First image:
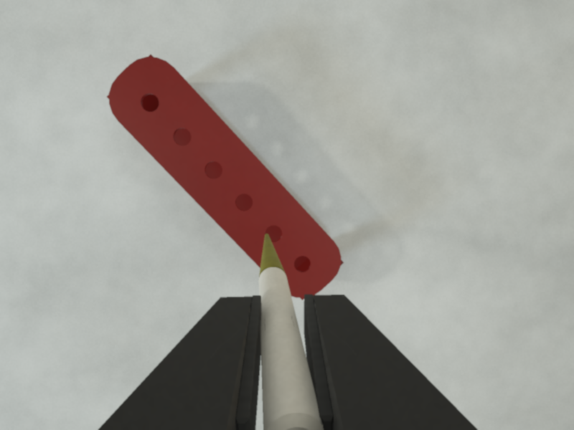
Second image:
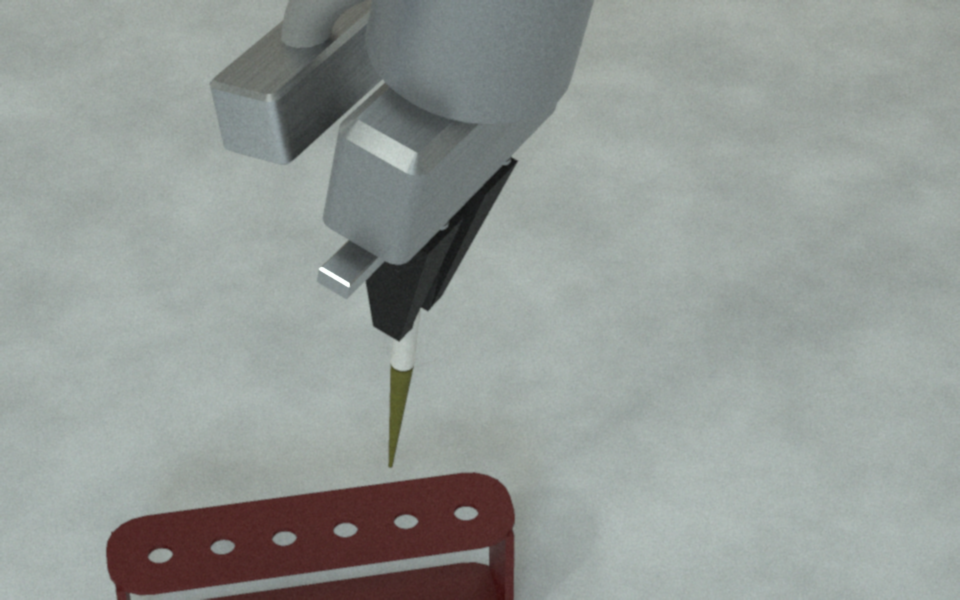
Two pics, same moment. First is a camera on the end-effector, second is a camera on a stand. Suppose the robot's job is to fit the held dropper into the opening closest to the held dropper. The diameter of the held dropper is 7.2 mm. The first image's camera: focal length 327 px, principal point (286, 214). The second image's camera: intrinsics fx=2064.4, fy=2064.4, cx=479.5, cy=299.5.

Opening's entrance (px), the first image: (273, 233)
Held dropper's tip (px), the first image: (266, 235)
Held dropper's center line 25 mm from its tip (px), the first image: (269, 256)
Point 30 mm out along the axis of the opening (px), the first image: (274, 246)
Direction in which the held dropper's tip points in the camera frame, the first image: [-0.10, -0.20, 0.97]
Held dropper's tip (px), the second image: (390, 466)
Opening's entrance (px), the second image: (406, 519)
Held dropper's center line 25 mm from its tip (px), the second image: (397, 408)
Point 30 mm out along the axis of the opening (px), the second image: (403, 452)
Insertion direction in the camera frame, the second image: [0.00, 0.78, 0.63]
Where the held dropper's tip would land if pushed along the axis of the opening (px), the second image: (392, 521)
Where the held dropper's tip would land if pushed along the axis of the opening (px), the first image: (267, 226)
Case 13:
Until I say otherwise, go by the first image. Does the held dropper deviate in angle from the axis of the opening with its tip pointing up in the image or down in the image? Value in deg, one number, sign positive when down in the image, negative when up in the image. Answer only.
-6
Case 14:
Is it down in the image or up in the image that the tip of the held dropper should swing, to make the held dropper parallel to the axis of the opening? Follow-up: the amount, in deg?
6° down
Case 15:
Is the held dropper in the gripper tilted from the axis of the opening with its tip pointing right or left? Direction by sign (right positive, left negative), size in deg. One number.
-3
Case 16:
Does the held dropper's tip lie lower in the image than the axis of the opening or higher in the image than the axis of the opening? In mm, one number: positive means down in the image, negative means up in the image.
-3
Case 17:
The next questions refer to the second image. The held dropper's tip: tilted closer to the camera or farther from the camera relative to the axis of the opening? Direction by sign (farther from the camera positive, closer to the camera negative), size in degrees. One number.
+1
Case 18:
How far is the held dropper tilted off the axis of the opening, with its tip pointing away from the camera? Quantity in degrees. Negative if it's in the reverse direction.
+1
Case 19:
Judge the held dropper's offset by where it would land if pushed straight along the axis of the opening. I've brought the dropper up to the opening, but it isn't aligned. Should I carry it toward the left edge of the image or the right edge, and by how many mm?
The right edge, 4 mm
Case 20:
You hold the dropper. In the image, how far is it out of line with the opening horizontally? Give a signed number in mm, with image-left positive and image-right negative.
+4 mm
